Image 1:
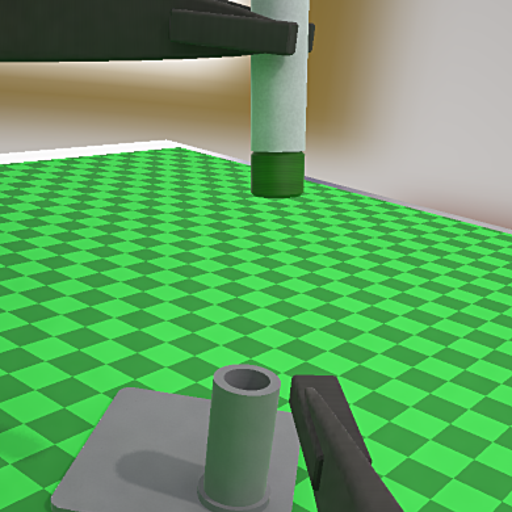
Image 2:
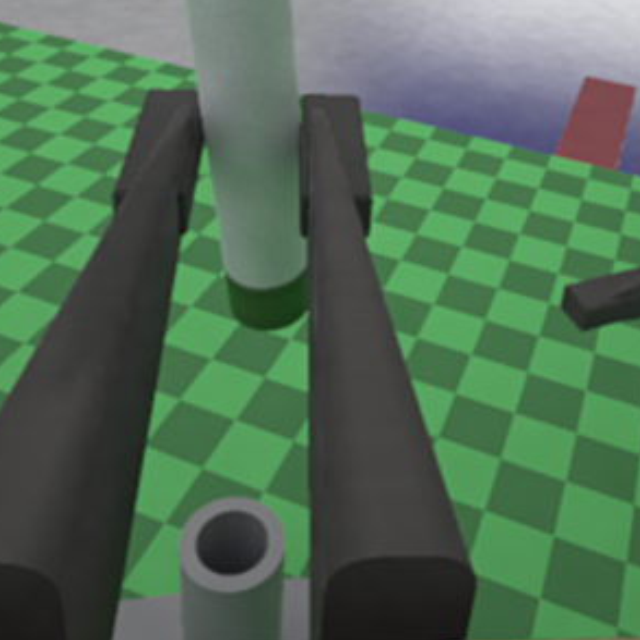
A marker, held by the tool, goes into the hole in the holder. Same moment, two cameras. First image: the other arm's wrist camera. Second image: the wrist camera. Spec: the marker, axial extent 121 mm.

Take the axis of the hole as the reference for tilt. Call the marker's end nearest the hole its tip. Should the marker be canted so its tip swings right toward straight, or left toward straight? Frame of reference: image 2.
Left
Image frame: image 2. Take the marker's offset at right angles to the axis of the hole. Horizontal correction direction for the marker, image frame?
left
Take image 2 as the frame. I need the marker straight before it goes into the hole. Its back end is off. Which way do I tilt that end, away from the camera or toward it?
Away from the camera.
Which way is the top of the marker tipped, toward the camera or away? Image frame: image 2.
toward
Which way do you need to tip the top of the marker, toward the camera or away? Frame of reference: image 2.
away
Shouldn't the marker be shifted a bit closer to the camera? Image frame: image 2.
Yes
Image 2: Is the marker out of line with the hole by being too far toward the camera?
No
